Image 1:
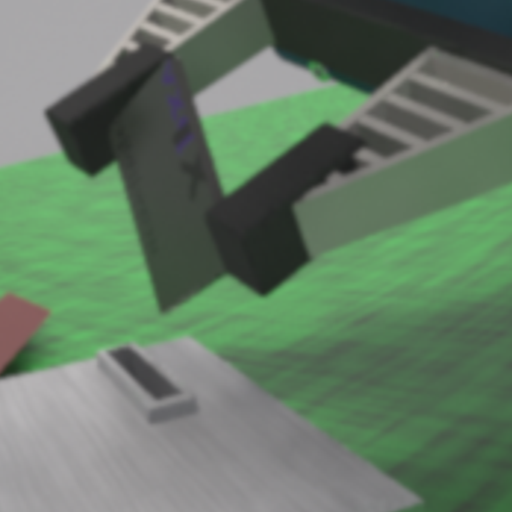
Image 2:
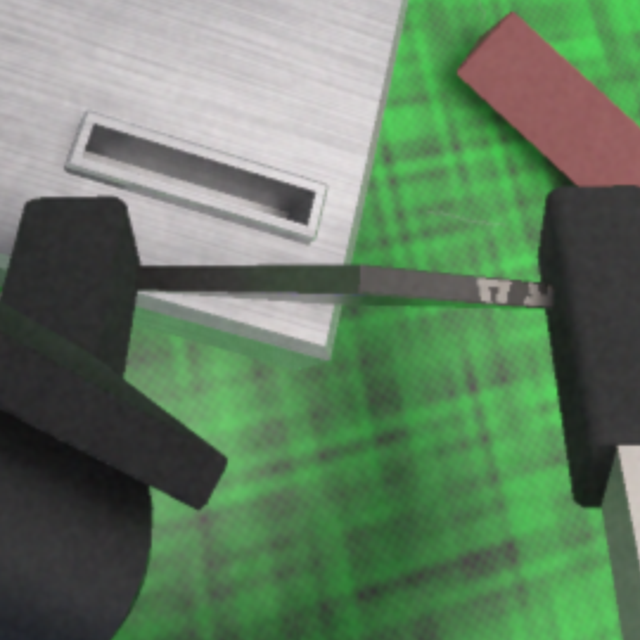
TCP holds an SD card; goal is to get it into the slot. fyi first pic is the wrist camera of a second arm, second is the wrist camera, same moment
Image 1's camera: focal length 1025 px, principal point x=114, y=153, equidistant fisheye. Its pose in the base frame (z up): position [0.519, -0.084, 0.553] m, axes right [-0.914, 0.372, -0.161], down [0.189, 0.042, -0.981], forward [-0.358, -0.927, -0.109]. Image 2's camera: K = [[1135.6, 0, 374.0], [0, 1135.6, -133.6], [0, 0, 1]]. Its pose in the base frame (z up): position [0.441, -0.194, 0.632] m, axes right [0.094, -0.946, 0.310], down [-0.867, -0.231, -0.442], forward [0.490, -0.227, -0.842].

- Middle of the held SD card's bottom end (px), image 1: x=200, y=290
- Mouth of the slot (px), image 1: x=141, y=370
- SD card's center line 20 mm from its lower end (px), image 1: x=162, y=164
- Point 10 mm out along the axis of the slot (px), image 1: x=130, y=302
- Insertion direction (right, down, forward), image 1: [0.16, 0.98, 0.11]
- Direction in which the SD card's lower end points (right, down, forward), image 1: [0.26, 0.91, -0.34]
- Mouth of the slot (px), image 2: x=201, y=175
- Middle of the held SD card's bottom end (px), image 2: x=227, y=286
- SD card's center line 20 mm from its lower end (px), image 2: x=367, y=287
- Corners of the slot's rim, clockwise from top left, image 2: x=93, y=122, x=316, y=191, x=308, y=226, x=81, y=157
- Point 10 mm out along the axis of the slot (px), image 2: x=219, y=154
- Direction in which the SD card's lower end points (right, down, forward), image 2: [-0.69, 0.24, 0.68]
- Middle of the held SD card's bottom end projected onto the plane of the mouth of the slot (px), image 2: x=211, y=296
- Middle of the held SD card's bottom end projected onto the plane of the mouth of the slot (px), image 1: x=208, y=343
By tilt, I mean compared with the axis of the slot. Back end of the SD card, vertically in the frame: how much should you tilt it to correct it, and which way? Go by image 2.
6°, up
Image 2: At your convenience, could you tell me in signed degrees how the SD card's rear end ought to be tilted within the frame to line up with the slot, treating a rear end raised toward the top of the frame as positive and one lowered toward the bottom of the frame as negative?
+6°
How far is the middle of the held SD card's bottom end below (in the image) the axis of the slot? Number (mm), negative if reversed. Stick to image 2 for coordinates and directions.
12.5
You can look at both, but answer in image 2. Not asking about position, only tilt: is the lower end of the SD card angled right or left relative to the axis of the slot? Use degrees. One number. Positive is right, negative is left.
-26
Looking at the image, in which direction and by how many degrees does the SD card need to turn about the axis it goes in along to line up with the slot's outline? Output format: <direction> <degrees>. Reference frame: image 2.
clockwise 13
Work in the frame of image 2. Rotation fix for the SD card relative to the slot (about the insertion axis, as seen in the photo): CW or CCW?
CW
